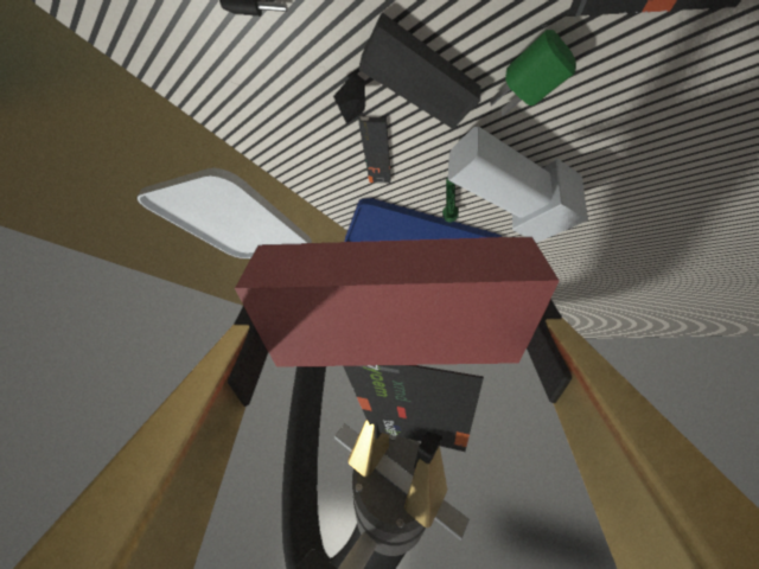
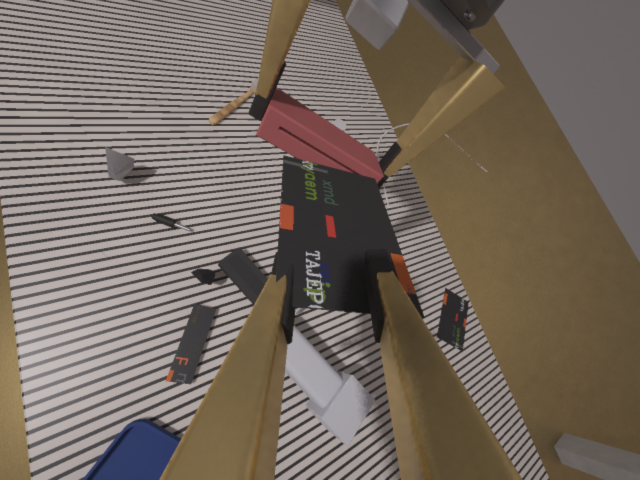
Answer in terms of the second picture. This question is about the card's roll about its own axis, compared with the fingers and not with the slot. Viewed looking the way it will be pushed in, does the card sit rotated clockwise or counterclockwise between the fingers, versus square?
clockwise

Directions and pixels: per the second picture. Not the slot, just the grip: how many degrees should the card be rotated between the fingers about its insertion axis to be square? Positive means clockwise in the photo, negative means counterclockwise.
-21°

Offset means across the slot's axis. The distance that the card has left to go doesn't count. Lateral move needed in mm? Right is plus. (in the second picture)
-4.2 mm

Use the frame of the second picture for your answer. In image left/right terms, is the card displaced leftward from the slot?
No

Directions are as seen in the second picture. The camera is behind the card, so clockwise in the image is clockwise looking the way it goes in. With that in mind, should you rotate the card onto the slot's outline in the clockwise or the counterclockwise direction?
Rotate it in the clockwise direction.

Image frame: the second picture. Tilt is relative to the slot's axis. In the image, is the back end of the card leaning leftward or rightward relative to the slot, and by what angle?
Rightward, 2°

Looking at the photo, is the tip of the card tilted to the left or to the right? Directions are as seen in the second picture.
To the left.

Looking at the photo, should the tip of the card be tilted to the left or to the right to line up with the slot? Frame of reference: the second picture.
To the right.

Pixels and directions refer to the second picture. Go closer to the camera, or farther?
Closer.

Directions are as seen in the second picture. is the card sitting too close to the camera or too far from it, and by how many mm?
too far from the camera, 3.5 mm

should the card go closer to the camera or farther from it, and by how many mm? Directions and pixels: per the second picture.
closer to the camera, 3.5 mm

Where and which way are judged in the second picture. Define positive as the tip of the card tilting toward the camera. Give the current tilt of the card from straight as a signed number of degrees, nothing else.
5

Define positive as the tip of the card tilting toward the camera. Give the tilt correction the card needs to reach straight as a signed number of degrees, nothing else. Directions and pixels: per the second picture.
-5

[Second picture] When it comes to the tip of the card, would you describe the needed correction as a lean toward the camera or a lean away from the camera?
Away
